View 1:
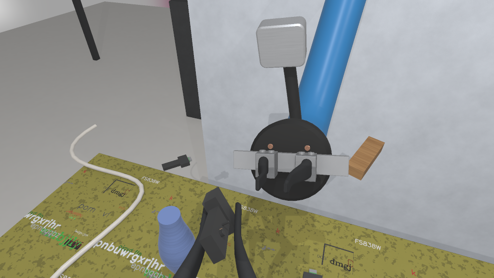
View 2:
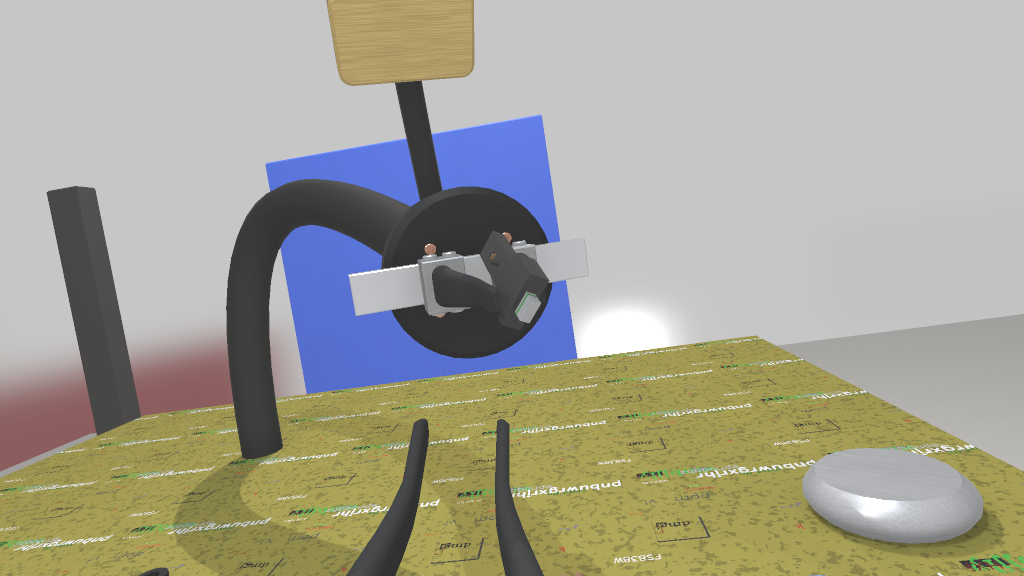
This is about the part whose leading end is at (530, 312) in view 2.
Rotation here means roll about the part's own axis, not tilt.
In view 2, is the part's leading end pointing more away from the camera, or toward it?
Toward

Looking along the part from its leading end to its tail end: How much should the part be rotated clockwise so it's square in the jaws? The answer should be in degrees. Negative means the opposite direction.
-29
